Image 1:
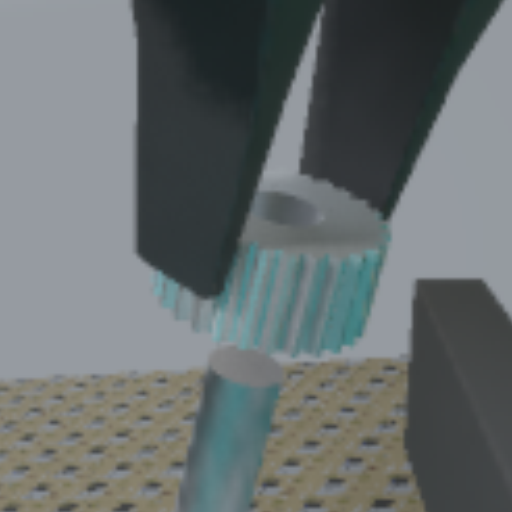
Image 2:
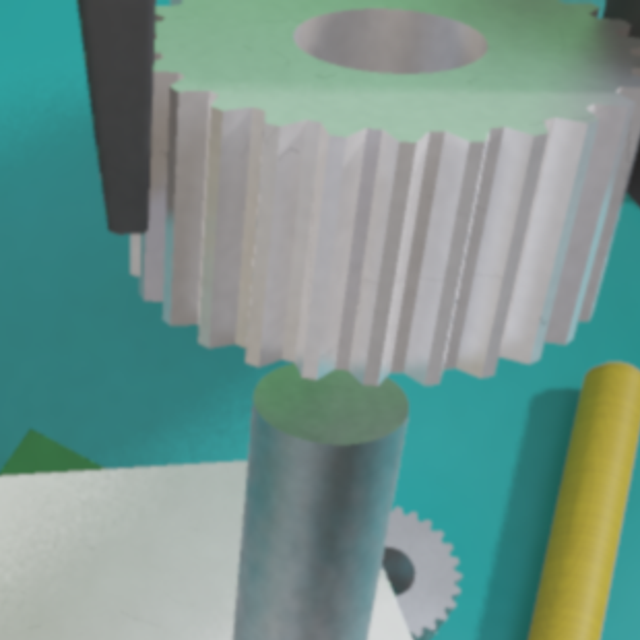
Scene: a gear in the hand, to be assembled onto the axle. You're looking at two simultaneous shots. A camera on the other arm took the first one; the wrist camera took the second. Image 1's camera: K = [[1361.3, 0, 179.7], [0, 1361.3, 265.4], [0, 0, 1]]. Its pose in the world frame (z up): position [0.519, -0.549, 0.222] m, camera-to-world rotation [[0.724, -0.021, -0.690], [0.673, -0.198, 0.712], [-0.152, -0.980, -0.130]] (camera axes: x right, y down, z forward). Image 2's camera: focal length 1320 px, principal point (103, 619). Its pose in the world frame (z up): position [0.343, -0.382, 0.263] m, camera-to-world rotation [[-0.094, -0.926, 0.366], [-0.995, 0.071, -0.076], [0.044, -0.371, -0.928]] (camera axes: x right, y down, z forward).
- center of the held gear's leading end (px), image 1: (258, 301)
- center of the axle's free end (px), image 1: (246, 366)
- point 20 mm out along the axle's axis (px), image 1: (276, 241)
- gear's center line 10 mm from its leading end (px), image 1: (274, 236)
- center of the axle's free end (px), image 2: (330, 400)
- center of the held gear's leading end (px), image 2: (359, 262)
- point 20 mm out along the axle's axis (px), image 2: (367, 124)
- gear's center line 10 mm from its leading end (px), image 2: (379, 112)
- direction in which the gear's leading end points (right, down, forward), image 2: [0.00, 0.74, 0.67]
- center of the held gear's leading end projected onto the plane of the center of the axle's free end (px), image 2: (340, 400)
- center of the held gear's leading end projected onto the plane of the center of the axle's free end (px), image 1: (242, 366)
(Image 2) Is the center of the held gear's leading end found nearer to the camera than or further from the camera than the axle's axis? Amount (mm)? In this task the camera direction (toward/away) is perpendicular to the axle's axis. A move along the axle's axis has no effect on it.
0 mm
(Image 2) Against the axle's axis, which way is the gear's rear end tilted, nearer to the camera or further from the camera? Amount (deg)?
0.0°
